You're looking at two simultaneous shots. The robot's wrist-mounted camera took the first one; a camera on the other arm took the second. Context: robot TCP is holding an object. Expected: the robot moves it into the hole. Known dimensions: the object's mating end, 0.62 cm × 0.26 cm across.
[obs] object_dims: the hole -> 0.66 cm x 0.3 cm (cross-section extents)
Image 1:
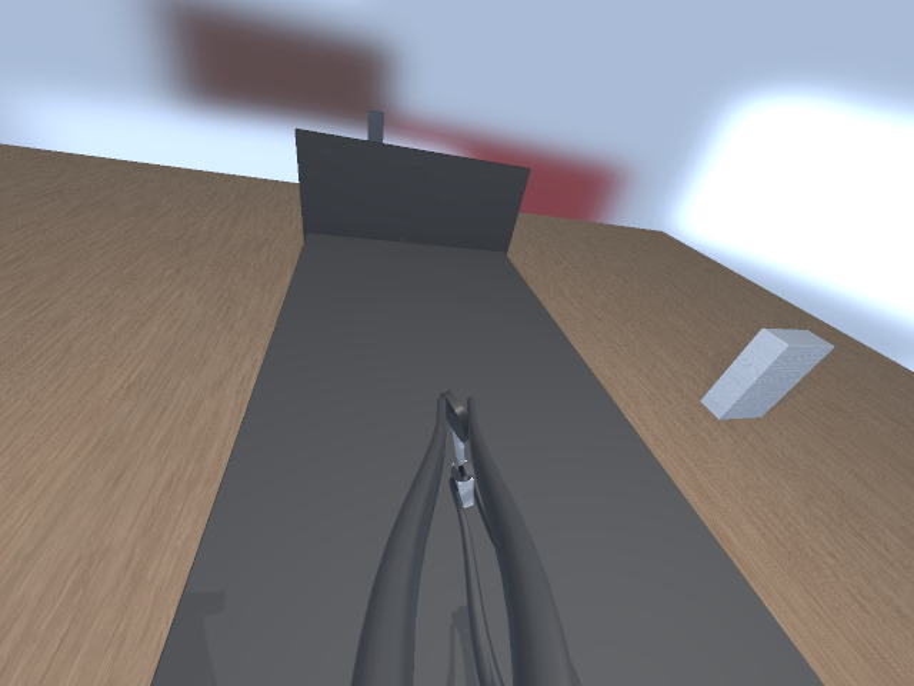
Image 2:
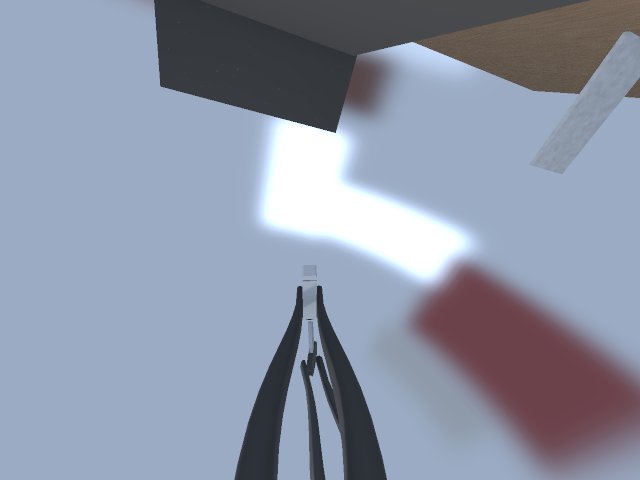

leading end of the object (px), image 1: (461, 462)
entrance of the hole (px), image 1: (462, 471)
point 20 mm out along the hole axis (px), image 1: (461, 451)
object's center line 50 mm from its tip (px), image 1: (453, 402)
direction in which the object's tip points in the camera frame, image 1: [0.08, 0.74, 0.67]
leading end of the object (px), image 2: (310, 322)
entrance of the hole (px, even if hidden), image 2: (309, 312)
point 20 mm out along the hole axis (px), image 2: (309, 332)
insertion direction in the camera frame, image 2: [0.02, -0.86, -0.51]
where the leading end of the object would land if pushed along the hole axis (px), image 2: (309, 312)
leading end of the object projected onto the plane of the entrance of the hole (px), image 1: (462, 471)
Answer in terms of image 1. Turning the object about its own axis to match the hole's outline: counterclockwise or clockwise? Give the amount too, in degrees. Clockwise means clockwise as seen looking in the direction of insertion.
Hard to tell from this view: somewhere between 35° clockwise and 4° clockwise. A closer look or another angle would help.
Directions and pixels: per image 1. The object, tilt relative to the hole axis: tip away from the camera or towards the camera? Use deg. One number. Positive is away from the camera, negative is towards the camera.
0
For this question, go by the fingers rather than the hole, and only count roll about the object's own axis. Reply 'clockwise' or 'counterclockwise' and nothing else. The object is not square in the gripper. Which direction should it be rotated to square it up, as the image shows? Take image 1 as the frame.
clockwise
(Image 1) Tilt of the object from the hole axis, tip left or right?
right
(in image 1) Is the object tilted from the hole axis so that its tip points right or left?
right
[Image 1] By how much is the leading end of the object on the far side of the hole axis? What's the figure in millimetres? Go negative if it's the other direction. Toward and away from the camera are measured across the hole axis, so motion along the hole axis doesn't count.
0.1
